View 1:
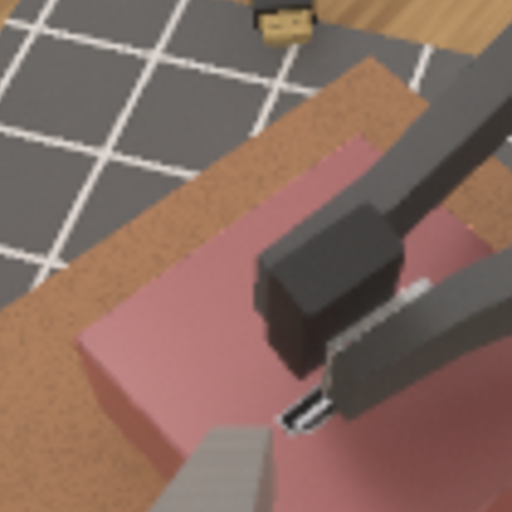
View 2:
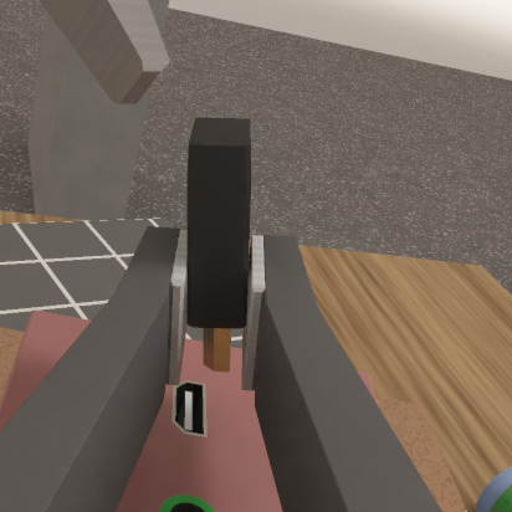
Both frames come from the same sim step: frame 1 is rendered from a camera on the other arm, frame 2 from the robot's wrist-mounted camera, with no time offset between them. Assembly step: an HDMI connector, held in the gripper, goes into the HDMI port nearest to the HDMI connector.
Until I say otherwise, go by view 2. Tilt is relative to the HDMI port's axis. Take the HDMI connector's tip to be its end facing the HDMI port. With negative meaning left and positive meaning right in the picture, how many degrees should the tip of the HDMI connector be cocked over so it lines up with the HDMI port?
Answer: -13.3°

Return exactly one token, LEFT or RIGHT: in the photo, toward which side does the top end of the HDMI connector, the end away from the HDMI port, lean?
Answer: LEFT

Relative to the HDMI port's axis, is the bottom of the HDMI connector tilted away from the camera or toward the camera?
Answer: Toward

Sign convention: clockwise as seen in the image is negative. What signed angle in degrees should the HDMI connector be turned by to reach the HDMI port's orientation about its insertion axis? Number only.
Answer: 4.0

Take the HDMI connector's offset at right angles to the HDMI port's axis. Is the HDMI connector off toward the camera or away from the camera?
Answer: toward the camera

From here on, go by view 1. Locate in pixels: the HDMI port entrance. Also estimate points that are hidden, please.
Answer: (320, 403)

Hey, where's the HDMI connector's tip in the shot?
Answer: (323, 345)

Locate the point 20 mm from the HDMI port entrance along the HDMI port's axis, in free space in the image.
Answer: (315, 345)

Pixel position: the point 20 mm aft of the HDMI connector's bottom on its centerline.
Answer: (330, 303)

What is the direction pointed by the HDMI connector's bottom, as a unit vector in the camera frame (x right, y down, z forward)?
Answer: [-0.11, 0.32, 0.94]

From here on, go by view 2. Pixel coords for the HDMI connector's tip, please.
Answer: (217, 351)

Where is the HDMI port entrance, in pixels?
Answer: (189, 406)

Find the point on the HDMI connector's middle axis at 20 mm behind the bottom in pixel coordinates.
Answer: (219, 243)

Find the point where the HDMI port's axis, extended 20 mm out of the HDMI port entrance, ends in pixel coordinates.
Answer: (215, 315)

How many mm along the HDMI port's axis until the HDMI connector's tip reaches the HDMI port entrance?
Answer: 14.7 mm

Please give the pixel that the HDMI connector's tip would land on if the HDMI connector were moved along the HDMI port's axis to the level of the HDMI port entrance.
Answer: (198, 417)

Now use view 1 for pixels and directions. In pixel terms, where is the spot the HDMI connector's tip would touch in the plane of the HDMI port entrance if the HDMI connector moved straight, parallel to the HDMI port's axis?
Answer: (326, 388)

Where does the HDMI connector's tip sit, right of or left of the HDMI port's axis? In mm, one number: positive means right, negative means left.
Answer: 1.2

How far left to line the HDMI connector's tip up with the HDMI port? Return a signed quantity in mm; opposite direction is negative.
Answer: 1.2
